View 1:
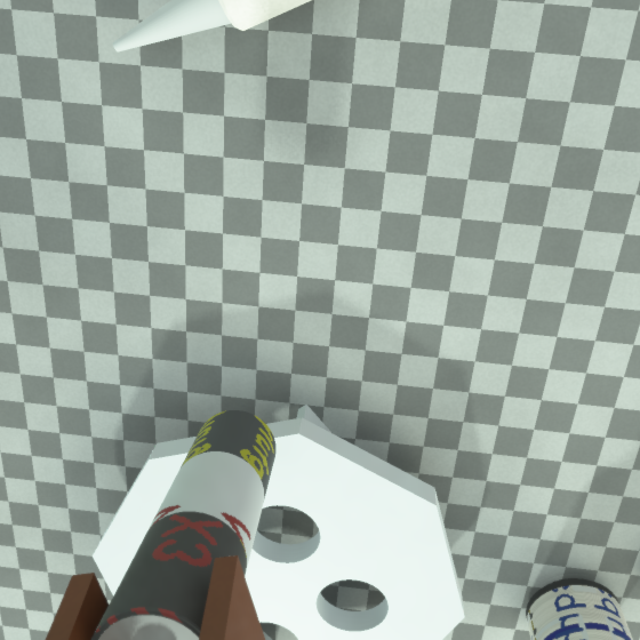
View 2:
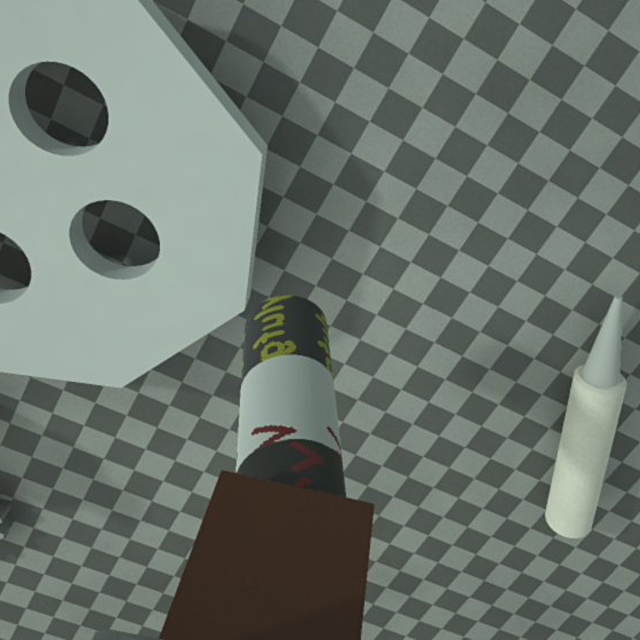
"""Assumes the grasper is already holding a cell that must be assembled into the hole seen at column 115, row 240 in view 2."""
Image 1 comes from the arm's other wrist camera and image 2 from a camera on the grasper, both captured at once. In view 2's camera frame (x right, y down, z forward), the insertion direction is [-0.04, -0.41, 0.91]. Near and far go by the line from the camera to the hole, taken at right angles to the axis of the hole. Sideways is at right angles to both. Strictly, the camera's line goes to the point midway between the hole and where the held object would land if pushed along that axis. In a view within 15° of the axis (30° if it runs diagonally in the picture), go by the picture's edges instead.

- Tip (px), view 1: (236, 446)
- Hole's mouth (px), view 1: (282, 534)
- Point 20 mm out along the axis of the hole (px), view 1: (271, 593)
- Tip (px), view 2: (286, 327)
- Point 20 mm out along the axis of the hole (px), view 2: (79, 280)
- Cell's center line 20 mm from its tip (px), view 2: (287, 389)
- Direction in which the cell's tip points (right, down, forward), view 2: [-0.19, -0.50, 0.85]
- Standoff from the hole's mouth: 18.7 mm
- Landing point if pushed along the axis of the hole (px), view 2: (297, 286)
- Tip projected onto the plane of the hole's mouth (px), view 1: (251, 400)

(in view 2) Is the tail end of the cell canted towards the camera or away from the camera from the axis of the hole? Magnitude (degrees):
1 deg away

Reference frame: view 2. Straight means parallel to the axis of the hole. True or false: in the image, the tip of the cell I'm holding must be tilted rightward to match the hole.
True

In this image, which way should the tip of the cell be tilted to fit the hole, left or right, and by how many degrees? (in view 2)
Right, 11 degrees

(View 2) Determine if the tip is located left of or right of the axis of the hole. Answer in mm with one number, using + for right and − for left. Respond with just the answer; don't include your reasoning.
43.3

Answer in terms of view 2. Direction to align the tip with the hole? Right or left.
Left
